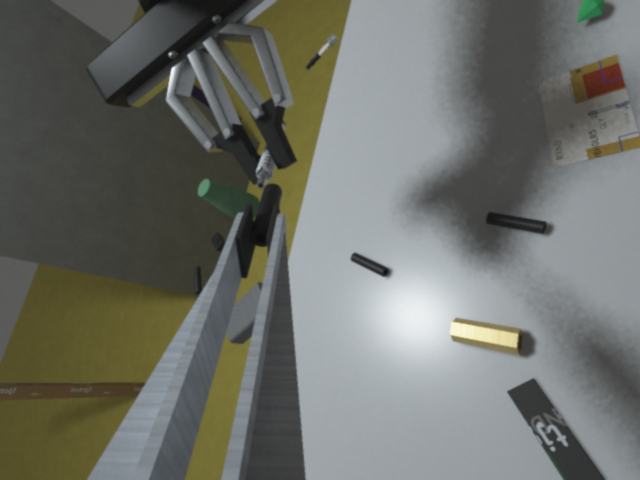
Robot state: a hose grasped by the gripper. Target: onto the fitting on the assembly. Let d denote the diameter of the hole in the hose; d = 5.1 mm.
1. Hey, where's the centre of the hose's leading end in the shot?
x=272, y=191

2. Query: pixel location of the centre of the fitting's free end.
x=260, y=185

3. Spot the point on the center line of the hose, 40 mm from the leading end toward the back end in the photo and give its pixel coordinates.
x=261, y=234

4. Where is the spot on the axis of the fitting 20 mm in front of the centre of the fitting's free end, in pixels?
x=255, y=203

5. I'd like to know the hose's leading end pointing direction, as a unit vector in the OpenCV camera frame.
[0.02, -0.60, 0.80]

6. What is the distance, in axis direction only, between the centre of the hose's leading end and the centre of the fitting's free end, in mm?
3.1 mm

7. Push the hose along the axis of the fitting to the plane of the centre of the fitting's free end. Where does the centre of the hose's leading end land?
x=273, y=188

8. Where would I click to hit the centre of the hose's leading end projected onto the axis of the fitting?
x=259, y=188

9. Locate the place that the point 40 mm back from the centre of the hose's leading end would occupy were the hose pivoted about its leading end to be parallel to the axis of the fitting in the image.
x=262, y=232

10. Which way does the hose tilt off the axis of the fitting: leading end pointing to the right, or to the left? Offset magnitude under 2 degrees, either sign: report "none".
none

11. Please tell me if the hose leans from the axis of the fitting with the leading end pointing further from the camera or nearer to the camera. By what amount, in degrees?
nearer, 2 degrees
